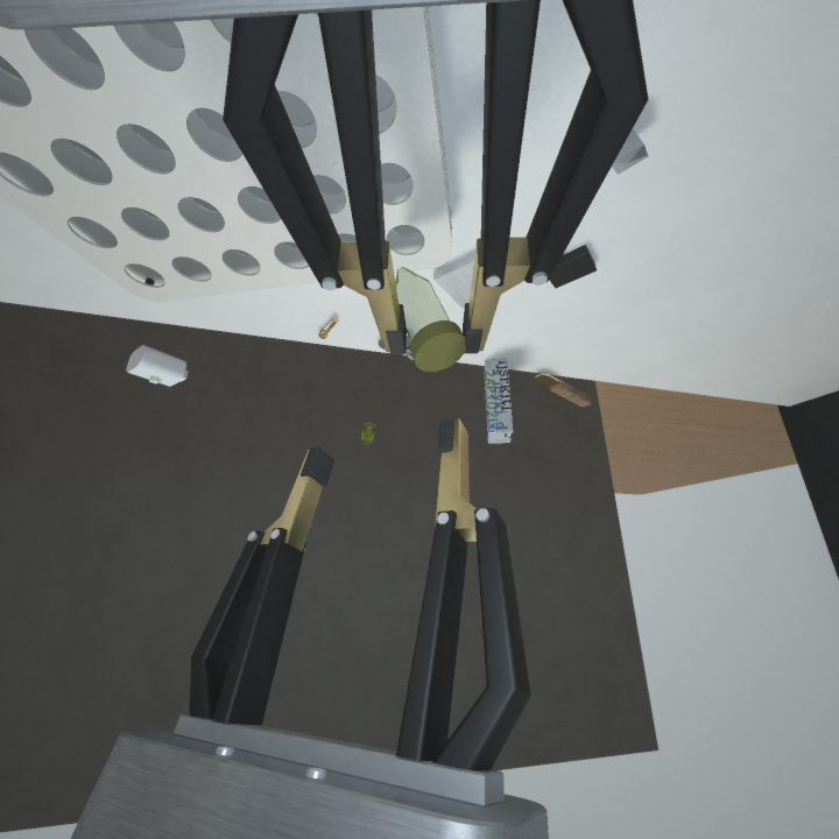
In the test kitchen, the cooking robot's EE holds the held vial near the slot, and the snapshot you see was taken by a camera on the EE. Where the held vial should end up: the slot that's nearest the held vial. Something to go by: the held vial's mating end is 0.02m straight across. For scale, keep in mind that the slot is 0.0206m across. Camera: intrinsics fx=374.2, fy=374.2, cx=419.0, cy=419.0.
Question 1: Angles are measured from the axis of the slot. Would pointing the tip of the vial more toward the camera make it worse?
No
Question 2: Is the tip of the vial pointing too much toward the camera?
No
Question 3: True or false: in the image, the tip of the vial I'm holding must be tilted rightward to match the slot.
True
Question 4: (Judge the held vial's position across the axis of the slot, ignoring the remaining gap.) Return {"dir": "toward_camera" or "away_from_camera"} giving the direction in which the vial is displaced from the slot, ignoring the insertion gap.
{"dir": "toward_camera"}
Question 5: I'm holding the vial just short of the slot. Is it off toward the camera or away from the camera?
It's off toward the camera.
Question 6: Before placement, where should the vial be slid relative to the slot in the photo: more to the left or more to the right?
It should be slid more to the right.
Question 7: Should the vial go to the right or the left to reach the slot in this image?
The right
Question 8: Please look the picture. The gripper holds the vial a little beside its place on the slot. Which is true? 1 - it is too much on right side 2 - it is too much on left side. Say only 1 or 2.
2
